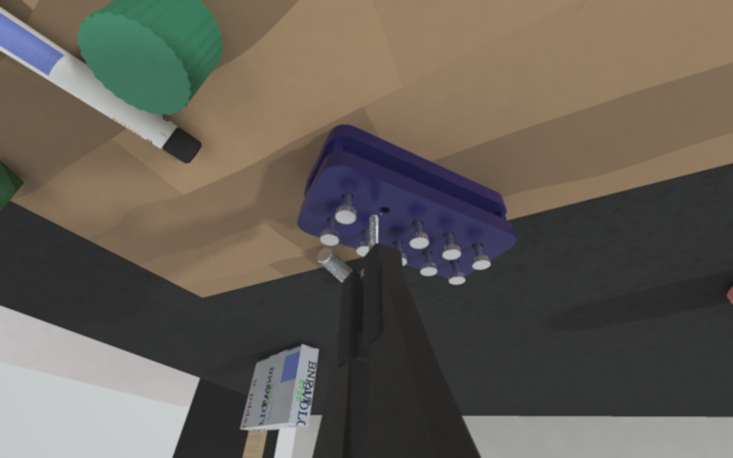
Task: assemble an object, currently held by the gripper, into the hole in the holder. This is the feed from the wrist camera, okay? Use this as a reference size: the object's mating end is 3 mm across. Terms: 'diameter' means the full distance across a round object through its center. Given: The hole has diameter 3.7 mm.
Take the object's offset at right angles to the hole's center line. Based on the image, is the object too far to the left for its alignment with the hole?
Yes
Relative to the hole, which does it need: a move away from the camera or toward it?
away
